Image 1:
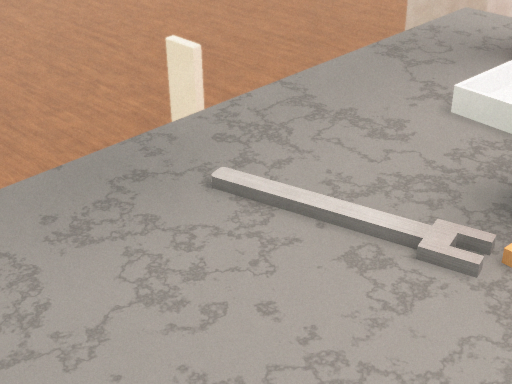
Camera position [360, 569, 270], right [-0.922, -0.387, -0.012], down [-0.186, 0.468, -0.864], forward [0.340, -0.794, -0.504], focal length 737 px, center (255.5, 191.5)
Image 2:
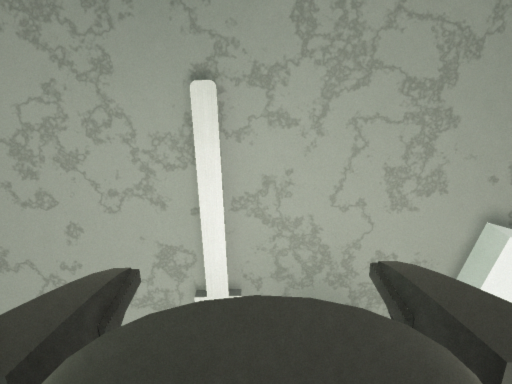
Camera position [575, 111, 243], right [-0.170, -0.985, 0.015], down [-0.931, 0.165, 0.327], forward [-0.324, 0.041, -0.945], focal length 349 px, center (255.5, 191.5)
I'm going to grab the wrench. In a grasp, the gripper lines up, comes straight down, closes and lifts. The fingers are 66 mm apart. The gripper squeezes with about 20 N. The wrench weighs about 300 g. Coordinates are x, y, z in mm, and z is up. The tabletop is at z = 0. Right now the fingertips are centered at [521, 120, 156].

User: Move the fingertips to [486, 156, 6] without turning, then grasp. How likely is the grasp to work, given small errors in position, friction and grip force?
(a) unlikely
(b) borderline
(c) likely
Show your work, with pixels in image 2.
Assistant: Open fingertips: [166, 210] and [256, 208]
Their height above the table: 6 mm
Way in: clear.
The fingers overlap it by 4 mm from their tips.
Width at the pads: 16 mm
Once gripped, the pads press on it head-on.
Weight: about 300 g
Center of mass: [214, 233], 20 mm horizontally from the middle of where it's gripped
The pads can hold that.
Answer: c
